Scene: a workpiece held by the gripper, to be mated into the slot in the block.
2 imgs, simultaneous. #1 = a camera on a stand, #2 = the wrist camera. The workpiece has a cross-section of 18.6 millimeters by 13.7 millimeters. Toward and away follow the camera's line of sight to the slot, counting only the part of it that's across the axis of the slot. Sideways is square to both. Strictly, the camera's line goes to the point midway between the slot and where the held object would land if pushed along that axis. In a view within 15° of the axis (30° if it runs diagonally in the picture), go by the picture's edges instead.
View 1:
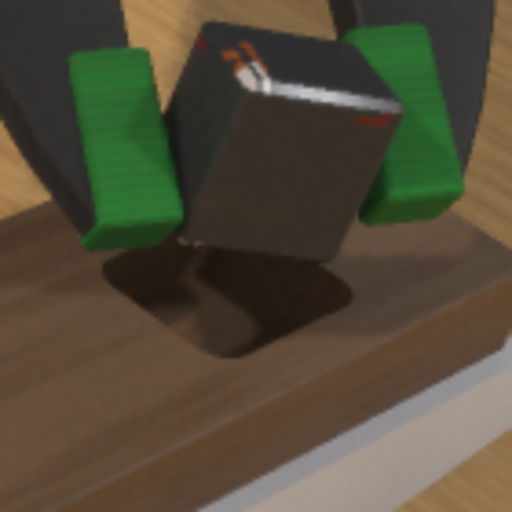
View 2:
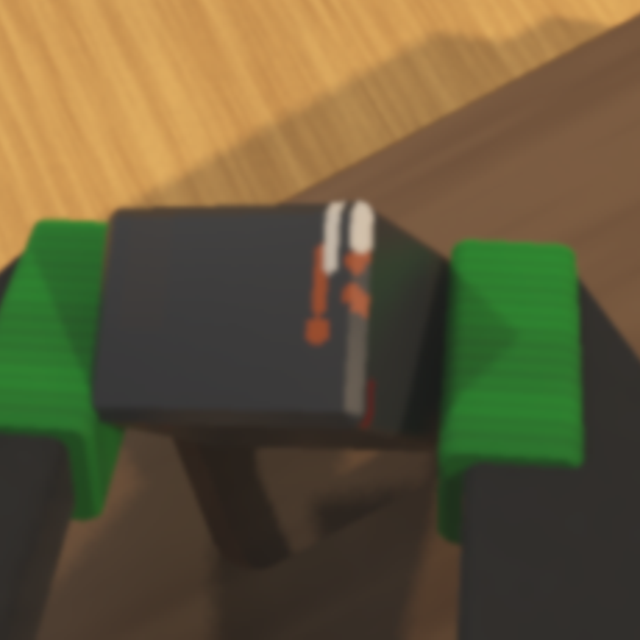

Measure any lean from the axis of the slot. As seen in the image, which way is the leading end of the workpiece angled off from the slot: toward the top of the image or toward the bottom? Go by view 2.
top
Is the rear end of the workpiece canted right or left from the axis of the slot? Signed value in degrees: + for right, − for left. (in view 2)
-9
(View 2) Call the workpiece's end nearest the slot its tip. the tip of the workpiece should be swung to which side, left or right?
left
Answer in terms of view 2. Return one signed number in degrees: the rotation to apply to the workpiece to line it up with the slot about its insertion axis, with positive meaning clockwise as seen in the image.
-29
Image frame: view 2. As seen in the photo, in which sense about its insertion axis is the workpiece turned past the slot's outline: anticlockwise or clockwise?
clockwise
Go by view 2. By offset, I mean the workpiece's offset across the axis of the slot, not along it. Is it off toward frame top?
Yes
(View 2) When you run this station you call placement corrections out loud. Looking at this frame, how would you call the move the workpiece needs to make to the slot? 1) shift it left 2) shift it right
1
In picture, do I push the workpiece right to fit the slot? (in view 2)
No
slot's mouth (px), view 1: (227, 282)
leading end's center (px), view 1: (232, 222)
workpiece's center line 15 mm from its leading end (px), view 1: (286, 103)
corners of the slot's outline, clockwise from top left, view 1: (87, 268), (231, 204), (367, 296), (222, 367)
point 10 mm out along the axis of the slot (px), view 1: (251, 208)
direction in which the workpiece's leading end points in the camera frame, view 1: [-0.26, 0.84, 0.48]
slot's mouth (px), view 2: (322, 393)
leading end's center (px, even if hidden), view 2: (332, 352)
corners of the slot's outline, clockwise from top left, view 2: (138, 355), (405, 214), (516, 434), (231, 588)
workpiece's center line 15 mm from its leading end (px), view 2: (254, 322)
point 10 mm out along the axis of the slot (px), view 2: (295, 371)
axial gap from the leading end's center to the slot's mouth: 9.3 mm
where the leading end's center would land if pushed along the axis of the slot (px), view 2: (354, 374)
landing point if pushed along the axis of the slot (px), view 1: (210, 291)
